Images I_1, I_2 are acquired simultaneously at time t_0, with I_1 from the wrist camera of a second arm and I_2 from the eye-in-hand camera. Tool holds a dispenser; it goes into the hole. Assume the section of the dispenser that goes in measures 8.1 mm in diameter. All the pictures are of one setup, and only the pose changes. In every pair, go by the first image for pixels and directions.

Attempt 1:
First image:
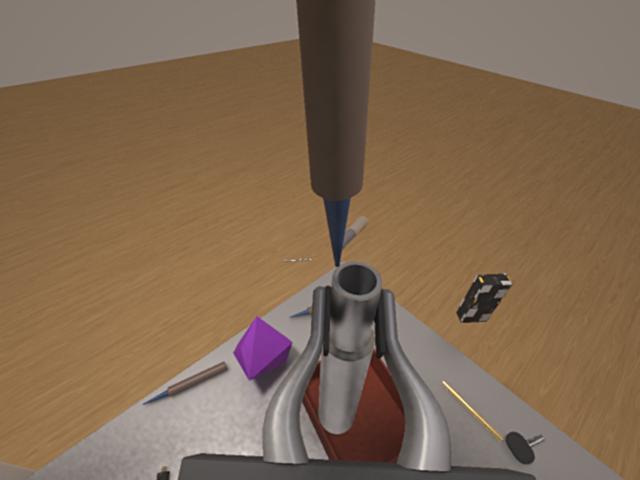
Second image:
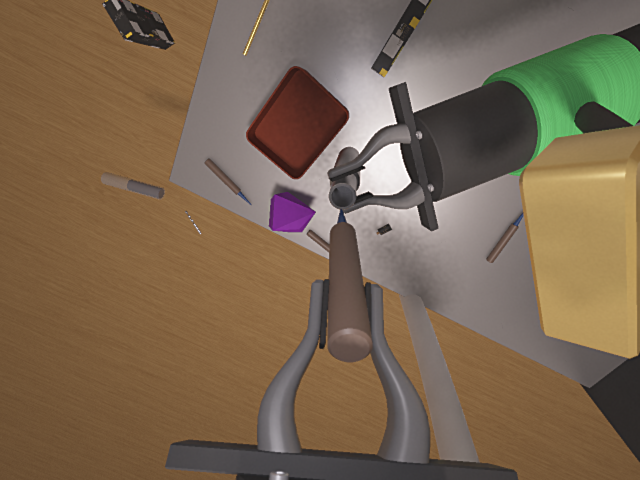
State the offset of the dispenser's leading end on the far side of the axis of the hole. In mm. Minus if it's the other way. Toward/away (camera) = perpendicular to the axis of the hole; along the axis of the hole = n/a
2

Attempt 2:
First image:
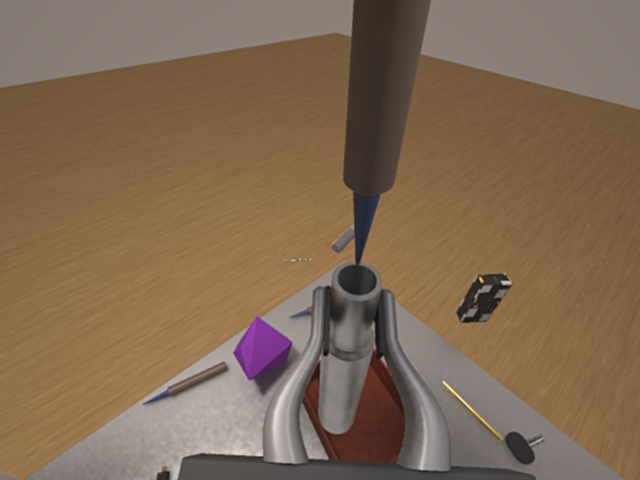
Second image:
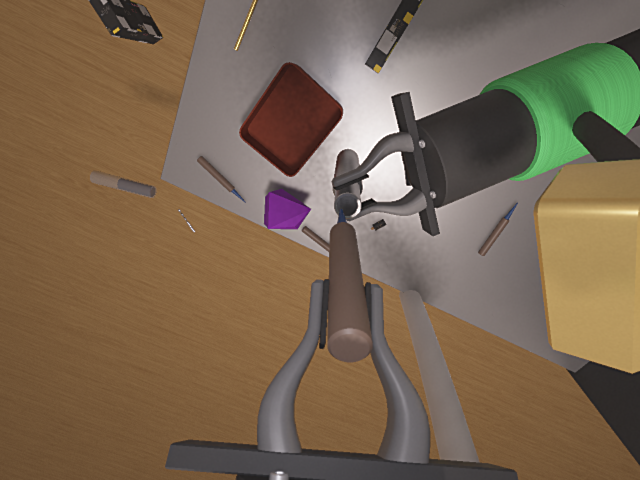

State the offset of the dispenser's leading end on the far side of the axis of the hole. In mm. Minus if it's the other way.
4
